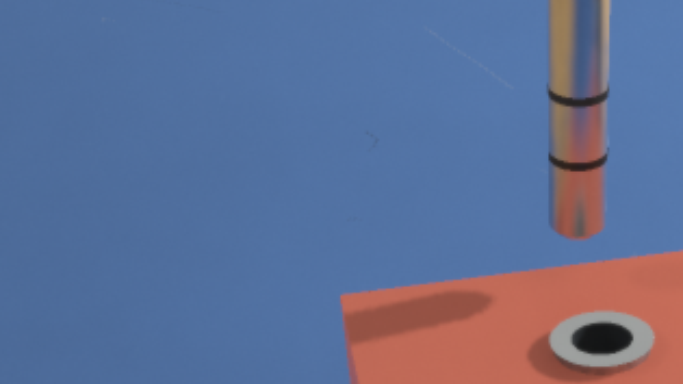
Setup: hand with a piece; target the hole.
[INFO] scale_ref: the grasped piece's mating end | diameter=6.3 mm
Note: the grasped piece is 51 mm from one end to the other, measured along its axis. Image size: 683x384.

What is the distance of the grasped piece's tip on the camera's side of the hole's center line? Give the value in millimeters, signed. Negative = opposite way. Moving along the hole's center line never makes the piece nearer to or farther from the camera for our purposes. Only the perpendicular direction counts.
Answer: -15
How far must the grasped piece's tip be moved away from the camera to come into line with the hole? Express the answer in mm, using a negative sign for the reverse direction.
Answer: -15
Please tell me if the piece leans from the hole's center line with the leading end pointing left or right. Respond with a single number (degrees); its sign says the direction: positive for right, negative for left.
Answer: -2.2
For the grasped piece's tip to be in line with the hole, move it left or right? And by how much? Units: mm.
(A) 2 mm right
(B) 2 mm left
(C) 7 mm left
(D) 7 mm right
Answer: A
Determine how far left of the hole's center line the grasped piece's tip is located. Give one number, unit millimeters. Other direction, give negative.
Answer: 2
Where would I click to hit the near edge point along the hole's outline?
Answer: x=602, y=355
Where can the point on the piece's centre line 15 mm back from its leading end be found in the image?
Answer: x=578, y=106
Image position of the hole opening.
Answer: x=601, y=338
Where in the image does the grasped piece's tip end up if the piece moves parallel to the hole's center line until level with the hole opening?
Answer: x=578, y=269
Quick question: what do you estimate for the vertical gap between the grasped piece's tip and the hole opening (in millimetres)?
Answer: 5
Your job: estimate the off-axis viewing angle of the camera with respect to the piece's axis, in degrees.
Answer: 59.4
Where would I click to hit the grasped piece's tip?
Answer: x=577, y=229
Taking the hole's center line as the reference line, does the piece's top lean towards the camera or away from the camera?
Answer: Towards
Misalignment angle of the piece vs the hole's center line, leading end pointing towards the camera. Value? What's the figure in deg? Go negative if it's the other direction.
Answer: -2.0
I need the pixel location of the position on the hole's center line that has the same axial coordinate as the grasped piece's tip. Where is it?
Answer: x=600, y=298
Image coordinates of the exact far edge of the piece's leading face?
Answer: x=577, y=219
